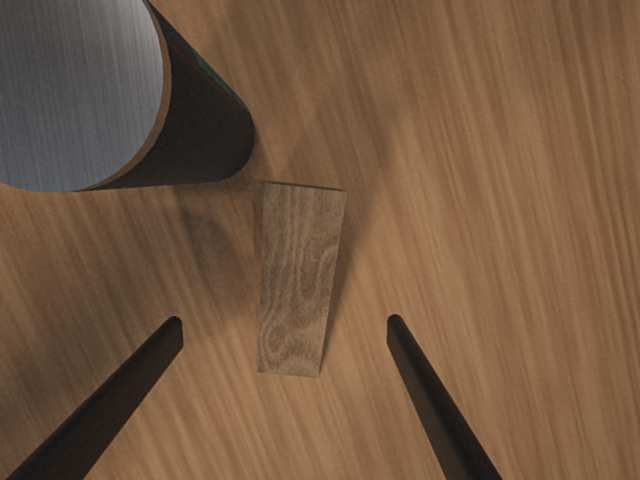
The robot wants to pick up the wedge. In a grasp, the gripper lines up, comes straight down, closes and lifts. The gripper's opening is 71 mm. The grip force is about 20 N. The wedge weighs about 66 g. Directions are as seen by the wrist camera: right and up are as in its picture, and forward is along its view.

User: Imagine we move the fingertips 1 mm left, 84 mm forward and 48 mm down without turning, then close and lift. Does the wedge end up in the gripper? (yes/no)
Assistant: no

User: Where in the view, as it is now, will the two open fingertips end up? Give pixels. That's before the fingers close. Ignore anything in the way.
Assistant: [234, 382] and [359, 381]
